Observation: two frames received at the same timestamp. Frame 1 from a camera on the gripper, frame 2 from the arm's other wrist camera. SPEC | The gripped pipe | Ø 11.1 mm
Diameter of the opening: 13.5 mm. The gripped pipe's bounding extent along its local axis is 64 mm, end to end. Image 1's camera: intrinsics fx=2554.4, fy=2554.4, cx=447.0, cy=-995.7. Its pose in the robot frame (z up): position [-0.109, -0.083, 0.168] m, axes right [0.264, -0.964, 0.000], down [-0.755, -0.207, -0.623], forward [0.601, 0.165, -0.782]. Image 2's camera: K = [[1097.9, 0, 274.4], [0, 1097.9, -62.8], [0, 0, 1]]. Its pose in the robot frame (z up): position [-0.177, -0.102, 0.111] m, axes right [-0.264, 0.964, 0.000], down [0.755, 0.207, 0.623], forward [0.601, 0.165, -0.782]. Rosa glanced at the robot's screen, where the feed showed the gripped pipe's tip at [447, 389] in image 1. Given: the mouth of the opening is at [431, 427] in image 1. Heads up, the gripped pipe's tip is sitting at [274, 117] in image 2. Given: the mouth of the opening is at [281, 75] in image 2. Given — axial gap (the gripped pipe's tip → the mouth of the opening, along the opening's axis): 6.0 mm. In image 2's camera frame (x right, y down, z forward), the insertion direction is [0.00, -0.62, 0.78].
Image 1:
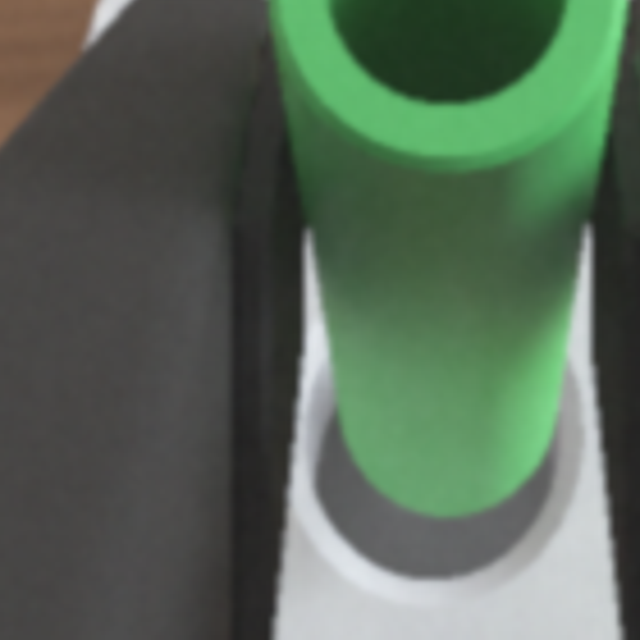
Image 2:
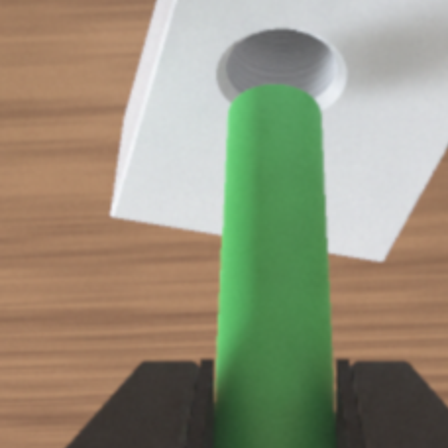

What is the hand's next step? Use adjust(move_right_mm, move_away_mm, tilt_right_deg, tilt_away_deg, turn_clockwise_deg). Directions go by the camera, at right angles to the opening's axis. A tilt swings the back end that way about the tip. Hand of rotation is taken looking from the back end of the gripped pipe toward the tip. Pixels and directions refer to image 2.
adjust(0.8, -0.7, 0, 0, 0)
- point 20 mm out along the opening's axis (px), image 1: [429, 345]
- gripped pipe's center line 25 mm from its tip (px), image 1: [447, 272]
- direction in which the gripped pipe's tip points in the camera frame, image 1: [0.00, 0.62, 0.78]
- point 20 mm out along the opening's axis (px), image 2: [282, 211]
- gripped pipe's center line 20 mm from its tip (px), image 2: [274, 263]
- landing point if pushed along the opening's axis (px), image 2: [274, 79]
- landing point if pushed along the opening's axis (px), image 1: [447, 412]
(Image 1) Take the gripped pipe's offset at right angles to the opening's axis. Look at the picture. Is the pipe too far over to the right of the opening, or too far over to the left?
right
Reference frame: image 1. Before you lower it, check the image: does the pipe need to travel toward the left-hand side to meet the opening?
Yes
